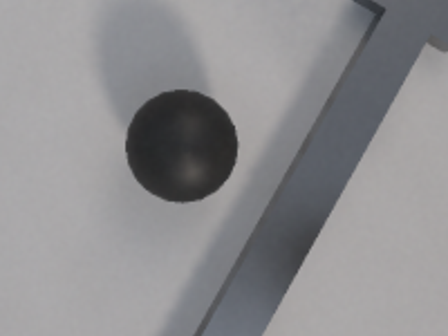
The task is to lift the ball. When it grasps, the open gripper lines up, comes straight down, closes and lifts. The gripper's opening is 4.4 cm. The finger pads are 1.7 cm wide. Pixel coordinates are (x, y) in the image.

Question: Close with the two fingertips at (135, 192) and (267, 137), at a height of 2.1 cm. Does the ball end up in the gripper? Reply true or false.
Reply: true
